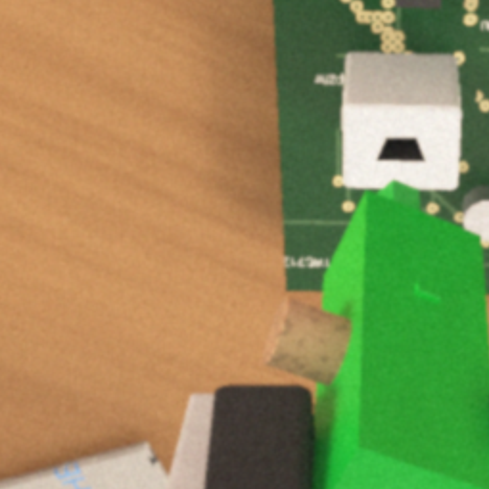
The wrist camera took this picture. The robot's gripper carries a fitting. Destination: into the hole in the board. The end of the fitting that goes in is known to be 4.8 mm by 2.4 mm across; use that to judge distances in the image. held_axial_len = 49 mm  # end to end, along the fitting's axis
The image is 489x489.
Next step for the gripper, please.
Twist the fitting 23° counterclockwise, as seen from its back end. Then push it straight in.
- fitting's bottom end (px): (401, 192)
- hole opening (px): (401, 149)
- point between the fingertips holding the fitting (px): (401, 436)
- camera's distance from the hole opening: 15.3 cm
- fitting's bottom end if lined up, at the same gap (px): (401, 194)
